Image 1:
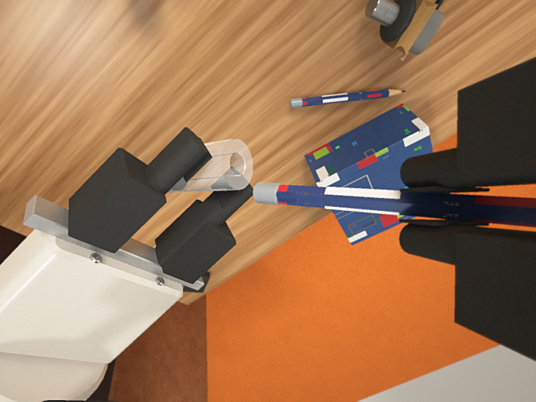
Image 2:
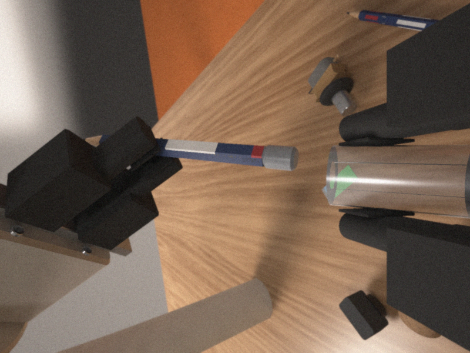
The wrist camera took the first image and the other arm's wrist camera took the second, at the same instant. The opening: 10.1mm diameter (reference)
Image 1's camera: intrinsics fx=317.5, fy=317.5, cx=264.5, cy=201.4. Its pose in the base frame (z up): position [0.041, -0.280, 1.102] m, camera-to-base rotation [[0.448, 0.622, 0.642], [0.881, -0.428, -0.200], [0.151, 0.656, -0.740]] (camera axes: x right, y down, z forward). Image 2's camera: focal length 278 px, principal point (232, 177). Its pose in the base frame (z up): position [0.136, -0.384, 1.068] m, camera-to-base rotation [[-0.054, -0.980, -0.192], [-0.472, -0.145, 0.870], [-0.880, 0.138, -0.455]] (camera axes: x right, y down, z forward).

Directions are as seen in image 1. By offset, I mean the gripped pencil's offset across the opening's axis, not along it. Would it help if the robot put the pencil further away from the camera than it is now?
Yes
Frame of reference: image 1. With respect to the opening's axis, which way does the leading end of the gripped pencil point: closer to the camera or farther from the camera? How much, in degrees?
closer, 0.9 deg
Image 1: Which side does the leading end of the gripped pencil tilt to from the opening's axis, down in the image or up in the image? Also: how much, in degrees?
up, 5.4 deg
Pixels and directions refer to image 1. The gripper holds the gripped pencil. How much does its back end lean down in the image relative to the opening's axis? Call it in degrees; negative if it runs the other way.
5.4
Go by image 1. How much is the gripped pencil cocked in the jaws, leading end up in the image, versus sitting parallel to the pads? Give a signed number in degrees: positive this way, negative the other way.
3.6
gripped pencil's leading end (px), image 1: (257, 192)
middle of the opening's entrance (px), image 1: (237, 164)
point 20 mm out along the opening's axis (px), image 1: (277, 160)
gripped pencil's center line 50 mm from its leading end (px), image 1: (383, 201)
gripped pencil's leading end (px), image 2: (296, 159)
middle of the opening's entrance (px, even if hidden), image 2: (332, 175)
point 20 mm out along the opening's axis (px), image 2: (281, 172)
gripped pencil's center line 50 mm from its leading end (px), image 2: (181, 148)
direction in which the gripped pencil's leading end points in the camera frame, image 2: [0.89, 0.12, -0.43]
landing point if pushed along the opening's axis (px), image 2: (326, 159)
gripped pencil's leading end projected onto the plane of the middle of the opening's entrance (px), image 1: (237, 193)
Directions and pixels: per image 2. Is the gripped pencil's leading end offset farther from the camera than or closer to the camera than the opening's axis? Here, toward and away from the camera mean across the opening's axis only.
closer
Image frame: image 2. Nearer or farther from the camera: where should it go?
farther
